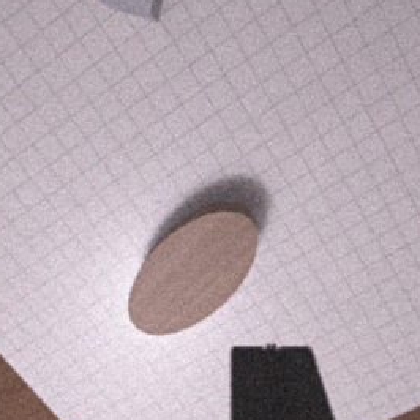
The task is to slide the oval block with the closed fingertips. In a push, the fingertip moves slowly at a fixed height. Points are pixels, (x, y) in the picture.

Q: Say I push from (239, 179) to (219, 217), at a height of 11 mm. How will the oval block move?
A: It slides along with almost no turn.
